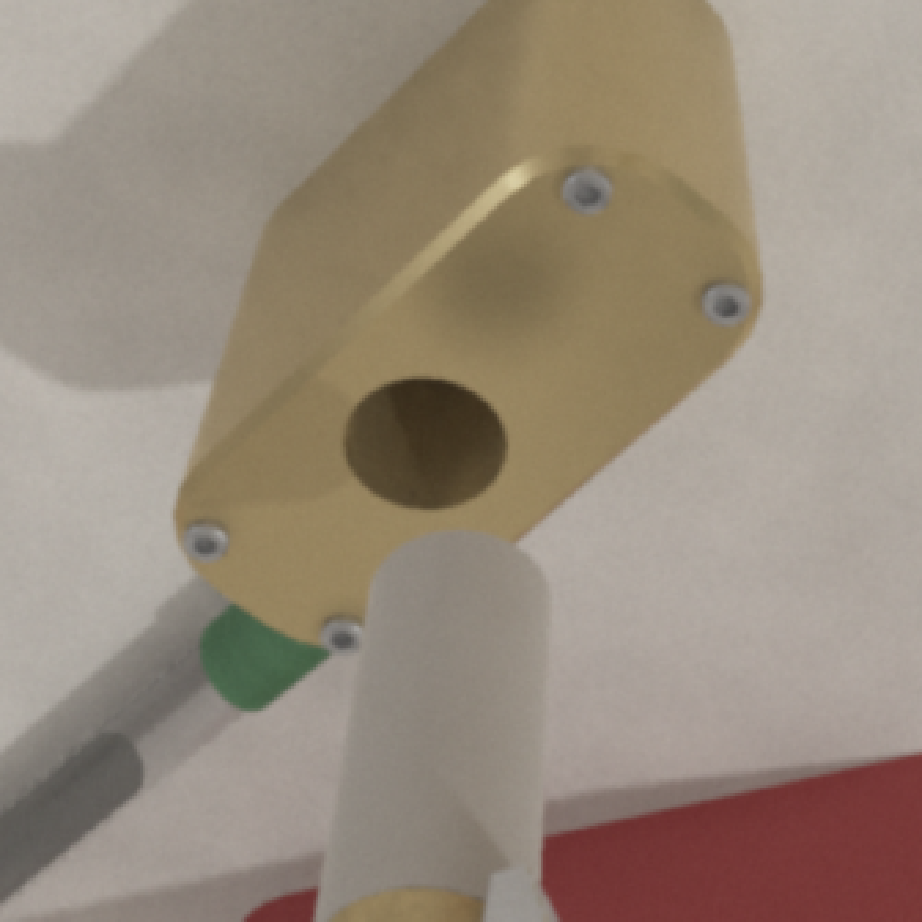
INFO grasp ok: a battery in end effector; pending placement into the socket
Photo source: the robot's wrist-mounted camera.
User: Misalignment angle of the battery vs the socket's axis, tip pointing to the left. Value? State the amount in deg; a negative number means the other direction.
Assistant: 0.0
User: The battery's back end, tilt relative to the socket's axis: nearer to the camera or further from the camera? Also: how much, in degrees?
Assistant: 0.0°
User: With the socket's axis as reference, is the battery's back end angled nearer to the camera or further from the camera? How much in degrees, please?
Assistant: 0.0°
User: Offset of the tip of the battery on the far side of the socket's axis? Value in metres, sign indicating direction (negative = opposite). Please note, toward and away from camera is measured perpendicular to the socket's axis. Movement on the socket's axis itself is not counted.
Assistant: -0.003
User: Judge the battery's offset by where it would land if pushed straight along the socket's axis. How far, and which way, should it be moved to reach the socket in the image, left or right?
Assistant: 5 mm left
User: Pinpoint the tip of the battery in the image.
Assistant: [460, 598]
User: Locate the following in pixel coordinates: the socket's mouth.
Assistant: [425, 444]
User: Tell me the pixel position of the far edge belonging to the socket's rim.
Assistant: [417, 509]
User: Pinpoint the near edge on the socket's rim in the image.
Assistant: [433, 377]
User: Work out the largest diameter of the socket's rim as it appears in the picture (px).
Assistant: 164 px
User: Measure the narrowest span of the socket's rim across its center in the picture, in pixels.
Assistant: 132 px
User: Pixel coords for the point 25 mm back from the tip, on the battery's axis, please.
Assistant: [431, 881]
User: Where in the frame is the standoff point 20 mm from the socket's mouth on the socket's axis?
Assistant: [401, 612]
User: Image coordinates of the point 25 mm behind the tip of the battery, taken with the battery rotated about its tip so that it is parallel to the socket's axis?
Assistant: [431, 881]
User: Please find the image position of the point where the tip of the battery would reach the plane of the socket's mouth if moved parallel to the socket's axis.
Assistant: [479, 424]
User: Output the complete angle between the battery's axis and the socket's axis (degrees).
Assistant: 0.0°
